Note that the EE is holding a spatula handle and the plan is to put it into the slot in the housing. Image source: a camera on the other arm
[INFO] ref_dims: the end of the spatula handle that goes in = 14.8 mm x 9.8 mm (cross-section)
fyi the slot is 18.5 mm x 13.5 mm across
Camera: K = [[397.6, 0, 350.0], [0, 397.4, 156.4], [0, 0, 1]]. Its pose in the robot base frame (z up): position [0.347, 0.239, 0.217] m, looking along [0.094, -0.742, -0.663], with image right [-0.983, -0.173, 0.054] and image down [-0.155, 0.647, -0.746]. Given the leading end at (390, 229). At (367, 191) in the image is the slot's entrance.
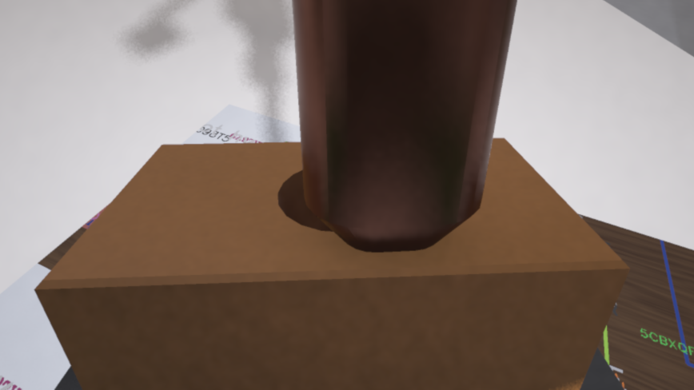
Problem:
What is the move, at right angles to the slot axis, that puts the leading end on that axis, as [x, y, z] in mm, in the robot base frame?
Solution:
[2.8, -6.1, -1.8]

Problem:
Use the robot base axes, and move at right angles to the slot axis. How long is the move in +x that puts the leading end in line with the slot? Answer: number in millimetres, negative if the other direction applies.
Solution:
2.8

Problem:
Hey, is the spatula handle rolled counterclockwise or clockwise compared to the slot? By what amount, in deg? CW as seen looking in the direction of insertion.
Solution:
1 deg counterclockwise

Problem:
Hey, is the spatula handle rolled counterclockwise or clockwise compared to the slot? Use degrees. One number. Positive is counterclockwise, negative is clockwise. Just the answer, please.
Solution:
1

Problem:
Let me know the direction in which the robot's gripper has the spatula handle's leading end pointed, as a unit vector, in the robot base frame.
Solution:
[-0.10, 0.24, -0.97]

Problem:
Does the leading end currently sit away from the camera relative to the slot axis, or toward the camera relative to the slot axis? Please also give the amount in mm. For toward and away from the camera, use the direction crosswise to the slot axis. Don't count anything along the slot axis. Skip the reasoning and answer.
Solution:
6.5 mm toward

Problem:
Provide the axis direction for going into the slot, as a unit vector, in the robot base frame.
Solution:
[-0.10, 0.24, -0.97]

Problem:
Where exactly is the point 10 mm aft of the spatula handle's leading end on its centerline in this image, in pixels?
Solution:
(395, 125)

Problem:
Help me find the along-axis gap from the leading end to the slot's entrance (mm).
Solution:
0.1

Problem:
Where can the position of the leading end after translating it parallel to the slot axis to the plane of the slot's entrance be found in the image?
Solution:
(390, 231)
